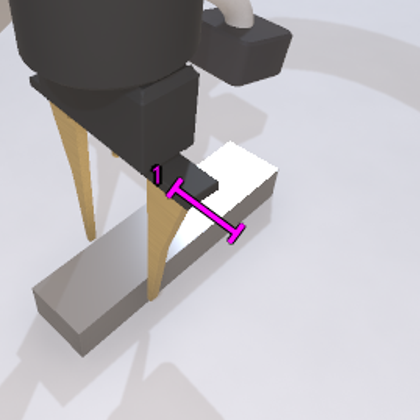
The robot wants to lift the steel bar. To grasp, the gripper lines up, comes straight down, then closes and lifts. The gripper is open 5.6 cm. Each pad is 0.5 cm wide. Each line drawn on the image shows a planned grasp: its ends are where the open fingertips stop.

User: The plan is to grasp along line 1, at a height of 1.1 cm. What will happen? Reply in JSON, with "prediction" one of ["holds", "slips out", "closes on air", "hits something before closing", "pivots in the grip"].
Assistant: {"prediction": "pivots in the grip"}
